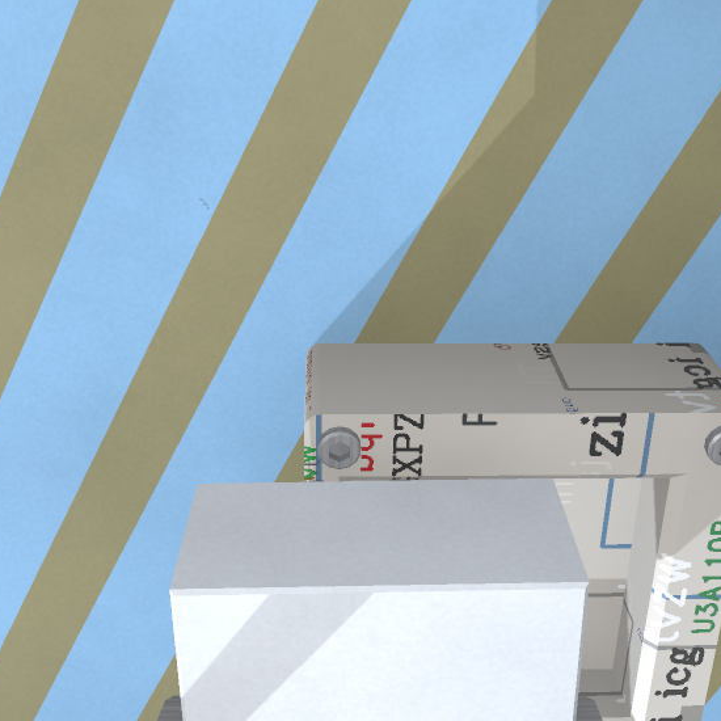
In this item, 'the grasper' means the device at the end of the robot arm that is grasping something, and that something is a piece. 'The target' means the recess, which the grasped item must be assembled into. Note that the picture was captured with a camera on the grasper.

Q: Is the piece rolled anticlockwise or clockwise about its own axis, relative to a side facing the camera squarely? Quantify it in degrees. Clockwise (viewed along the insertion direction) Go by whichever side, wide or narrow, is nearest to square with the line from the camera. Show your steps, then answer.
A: Across its leading end, its midline runs from (213, 624) to (537, 618)
Square to the camera, that would run from (214, 627) to (537, 615)
So it's rolled about 1° clockwise
Answer: 1° clockwise

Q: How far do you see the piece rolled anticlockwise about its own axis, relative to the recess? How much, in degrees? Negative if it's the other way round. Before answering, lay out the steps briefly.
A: Across its leading end, its midline runs from (213, 624) to (537, 618)
Matched to the recess, that would run from (213, 621) to (537, 621)
So it's rolled about 1° anticlockwise
Answer: 1

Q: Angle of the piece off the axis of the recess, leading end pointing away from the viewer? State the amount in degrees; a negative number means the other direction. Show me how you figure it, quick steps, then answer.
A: Leading end at (376, 621)
20 mm back along its center line: (379, 717)
If it were straight, that would be at (383, 720)
The difference has a component of 3.0 px toward the viewer
At about 5.43 px/mm, that's 3.0 / 5.43 = 0.6 mm
Its back end leans asin(0.6 / 20) = 2° that way, so its leading end points away from the viewer
Answer: 2

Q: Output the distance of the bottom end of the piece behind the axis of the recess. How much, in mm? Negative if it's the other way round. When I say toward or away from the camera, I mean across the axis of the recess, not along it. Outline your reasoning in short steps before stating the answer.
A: Leading end at (376, 621), recess at (502, 614)
Gap along the axis ≈ 11.6 mm
Pushed straight in, it lands at (373, 574)
Its miss has a component of 60.0 px toward the viewer
Scale that way ≈ 4.7 px/mm
Offset = 60.0 / 4.7 = 12.8 mm
Answer: -12.8

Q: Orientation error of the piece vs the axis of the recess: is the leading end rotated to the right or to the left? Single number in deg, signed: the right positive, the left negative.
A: 1

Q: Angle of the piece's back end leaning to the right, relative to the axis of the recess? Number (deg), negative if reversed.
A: -1

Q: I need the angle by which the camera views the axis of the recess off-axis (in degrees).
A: 42

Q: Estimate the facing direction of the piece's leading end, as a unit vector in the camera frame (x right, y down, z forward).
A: [-0.03, -0.39, 0.92]
